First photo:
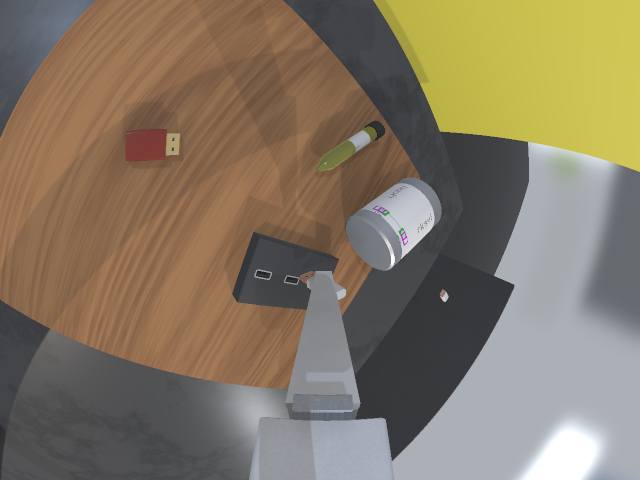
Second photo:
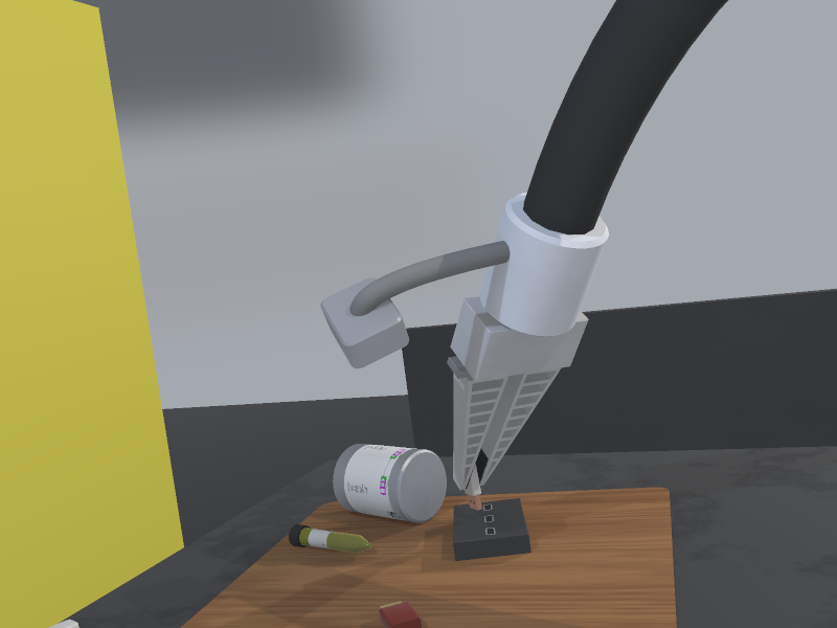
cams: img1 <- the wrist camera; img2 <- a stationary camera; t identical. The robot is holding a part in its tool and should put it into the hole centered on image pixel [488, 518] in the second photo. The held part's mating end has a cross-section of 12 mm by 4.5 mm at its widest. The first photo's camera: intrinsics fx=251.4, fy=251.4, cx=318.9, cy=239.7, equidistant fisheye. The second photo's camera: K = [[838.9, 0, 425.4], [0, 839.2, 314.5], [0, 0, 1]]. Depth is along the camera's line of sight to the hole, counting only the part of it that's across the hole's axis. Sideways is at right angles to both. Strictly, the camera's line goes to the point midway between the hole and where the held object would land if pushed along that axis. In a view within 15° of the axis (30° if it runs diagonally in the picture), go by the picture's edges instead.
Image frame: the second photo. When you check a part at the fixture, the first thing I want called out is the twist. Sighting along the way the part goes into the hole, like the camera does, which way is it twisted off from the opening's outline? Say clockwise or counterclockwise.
counterclockwise
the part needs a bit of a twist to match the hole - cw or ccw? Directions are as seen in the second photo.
cw
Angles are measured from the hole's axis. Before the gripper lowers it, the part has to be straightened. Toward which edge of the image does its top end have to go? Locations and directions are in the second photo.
Right
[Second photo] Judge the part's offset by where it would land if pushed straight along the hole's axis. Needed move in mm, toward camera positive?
6.1 mm
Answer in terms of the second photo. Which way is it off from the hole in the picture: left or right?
Left
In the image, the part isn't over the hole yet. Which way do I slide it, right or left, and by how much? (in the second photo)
Right, 8.9 mm
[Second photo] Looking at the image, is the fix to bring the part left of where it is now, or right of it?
The fix is to bring it right.
